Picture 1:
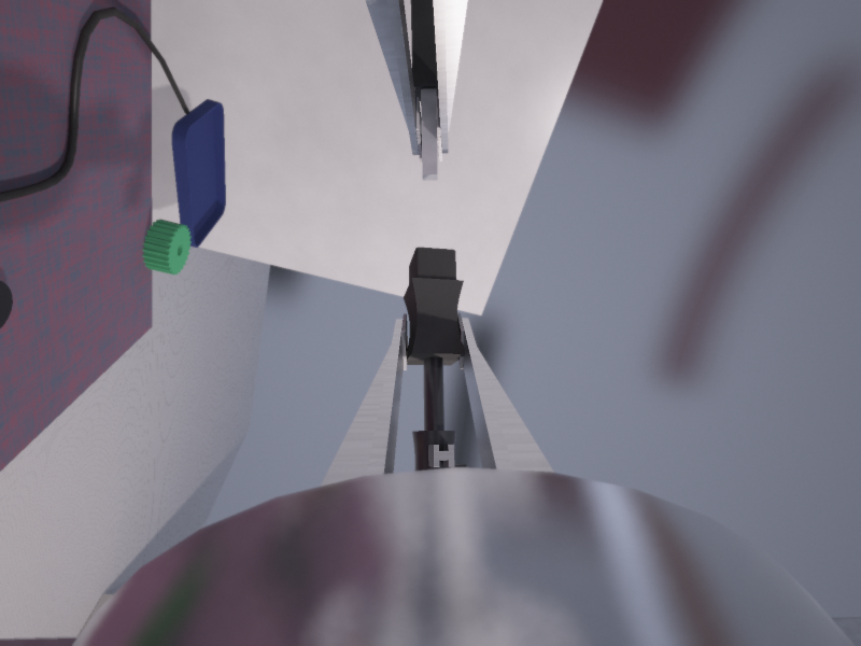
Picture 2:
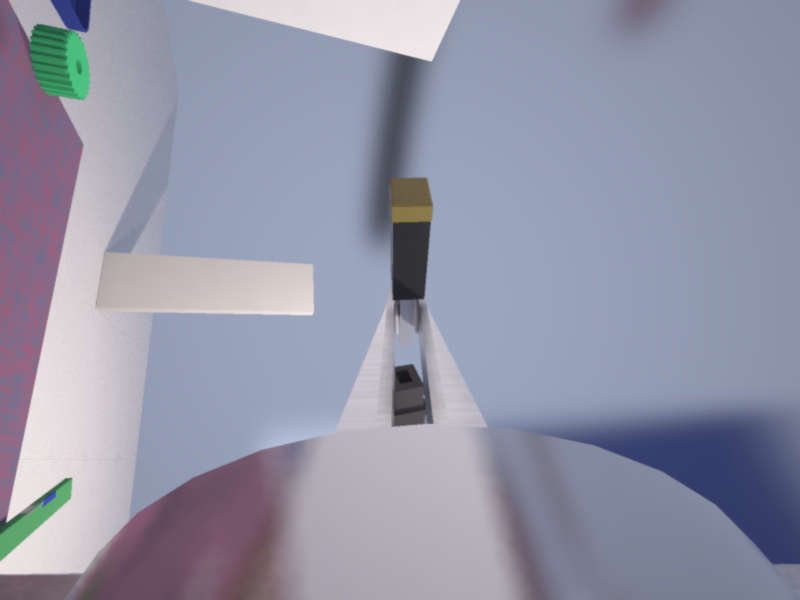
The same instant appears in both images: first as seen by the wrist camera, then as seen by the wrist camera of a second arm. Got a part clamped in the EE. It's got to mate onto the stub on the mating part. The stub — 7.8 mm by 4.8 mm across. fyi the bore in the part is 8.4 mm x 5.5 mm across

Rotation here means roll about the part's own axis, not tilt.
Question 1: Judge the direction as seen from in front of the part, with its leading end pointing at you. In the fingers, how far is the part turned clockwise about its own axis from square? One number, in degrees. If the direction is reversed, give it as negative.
-11.0
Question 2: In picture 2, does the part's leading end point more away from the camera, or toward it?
Toward
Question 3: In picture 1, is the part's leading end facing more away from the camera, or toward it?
Away
